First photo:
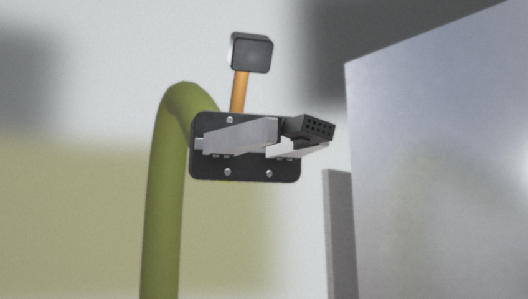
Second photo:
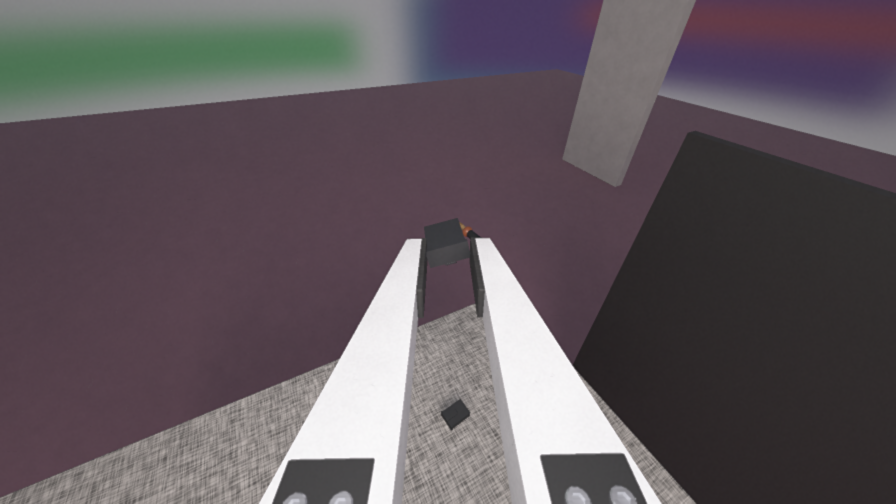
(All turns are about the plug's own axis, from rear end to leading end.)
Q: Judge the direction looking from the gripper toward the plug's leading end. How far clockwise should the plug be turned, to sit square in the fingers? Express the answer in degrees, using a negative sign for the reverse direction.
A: +13.2
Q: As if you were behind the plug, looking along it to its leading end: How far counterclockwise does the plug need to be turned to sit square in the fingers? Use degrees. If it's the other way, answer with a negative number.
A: -13.2
